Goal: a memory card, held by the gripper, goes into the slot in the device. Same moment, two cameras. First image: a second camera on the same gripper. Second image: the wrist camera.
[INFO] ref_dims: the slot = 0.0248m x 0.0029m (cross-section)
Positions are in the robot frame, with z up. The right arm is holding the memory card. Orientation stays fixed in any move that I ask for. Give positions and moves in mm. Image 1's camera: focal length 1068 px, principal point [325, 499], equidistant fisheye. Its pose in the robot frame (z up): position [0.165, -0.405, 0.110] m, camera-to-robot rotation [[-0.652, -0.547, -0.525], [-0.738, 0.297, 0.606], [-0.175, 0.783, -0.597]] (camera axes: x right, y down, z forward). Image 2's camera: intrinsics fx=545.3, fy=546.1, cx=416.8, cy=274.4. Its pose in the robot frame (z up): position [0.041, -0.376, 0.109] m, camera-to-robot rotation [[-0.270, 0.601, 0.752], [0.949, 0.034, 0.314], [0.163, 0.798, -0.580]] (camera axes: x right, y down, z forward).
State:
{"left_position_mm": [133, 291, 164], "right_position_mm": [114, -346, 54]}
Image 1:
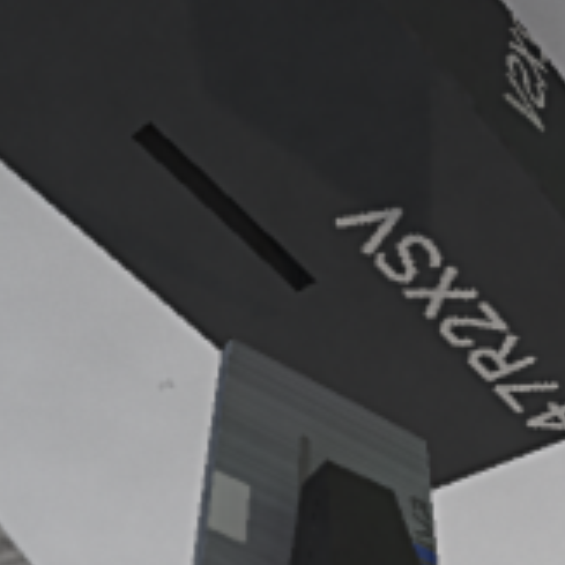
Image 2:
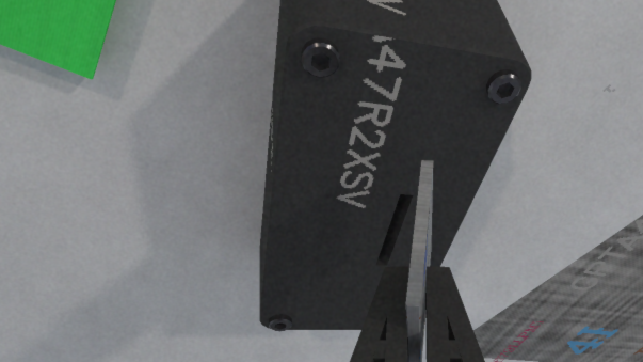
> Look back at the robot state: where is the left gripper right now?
[133, 291, 164]

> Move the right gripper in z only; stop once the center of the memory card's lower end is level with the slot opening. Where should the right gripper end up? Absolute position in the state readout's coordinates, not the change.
[114, -346, 44]

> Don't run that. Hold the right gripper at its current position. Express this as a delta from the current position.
[0, 0, 0]
